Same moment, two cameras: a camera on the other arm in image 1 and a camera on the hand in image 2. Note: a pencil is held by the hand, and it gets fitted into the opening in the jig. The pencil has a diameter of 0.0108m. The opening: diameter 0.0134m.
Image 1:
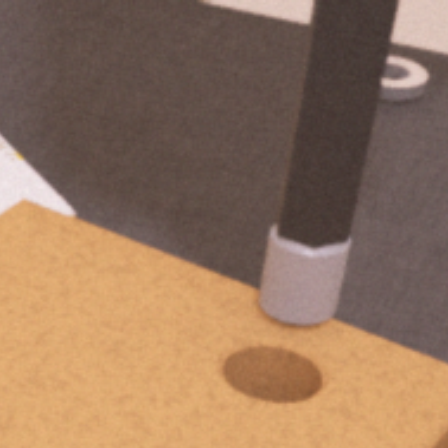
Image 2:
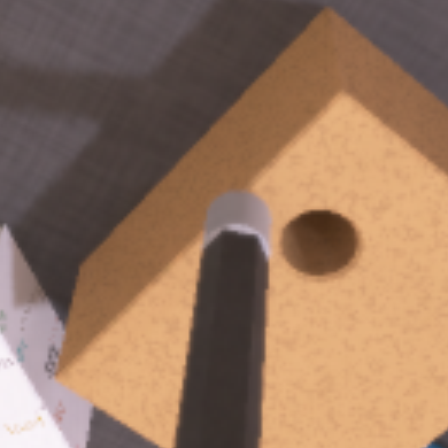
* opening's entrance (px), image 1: (273, 369)
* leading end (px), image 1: (295, 310)
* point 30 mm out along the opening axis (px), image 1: (316, 161)
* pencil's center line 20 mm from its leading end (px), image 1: (321, 177)
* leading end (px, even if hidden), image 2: (239, 215)
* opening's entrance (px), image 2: (319, 245)
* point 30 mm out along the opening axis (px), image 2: (330, 357)
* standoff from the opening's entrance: 0.3 mm
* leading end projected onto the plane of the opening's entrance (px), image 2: (239, 214)
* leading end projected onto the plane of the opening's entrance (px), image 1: (295, 312)

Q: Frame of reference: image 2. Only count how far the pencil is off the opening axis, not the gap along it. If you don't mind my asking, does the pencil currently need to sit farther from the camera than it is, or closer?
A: farther

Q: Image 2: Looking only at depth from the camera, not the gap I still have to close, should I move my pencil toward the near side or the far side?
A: Toward the far side.

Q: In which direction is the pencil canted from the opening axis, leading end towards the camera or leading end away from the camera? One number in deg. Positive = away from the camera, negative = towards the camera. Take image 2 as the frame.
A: 0

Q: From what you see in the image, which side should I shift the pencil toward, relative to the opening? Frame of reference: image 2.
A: The right

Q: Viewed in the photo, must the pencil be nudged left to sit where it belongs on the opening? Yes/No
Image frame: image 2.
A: No

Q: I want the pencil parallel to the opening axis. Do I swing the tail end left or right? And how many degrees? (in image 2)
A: 2 degrees right

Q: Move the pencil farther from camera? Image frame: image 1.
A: No
